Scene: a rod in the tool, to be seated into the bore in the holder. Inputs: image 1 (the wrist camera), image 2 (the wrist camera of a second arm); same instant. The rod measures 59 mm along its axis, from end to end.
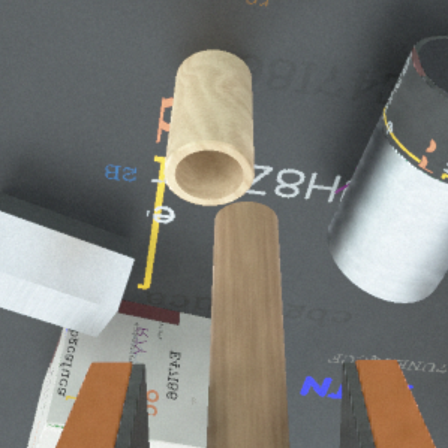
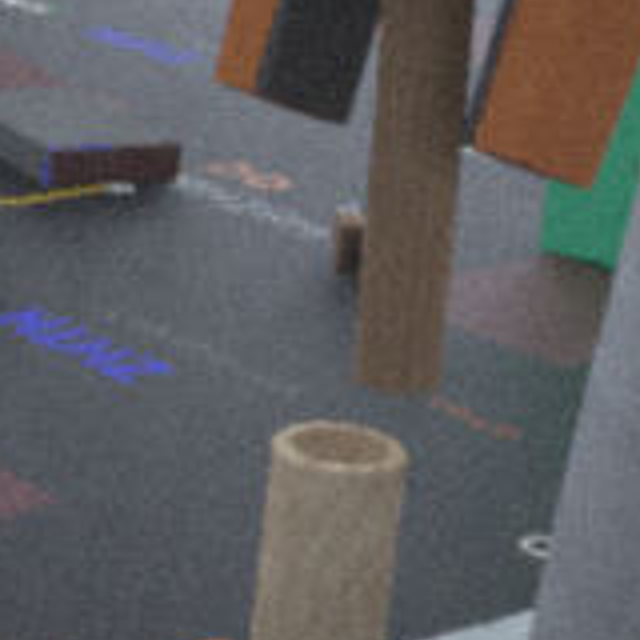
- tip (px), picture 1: (246, 221)
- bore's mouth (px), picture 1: (209, 175)
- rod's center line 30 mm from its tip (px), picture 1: (247, 419)
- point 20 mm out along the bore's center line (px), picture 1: (204, 272)
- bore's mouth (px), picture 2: (340, 445)
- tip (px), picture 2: (397, 377)
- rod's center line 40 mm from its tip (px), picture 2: (426, 35)
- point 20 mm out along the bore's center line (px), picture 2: (360, 282)
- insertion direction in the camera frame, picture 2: [-0.08, 0.95, 0.30]
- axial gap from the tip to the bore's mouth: 10.4 mm
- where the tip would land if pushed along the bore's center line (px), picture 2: (386, 461)
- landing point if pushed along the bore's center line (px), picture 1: (245, 175)

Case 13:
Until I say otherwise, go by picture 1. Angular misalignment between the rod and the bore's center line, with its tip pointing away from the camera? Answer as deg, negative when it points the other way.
-4

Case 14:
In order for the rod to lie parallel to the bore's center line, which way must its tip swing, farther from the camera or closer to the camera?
farther

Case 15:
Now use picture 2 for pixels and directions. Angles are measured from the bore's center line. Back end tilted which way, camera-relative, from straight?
Toward the camera.

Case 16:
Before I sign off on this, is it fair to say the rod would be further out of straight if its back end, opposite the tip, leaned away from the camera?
No
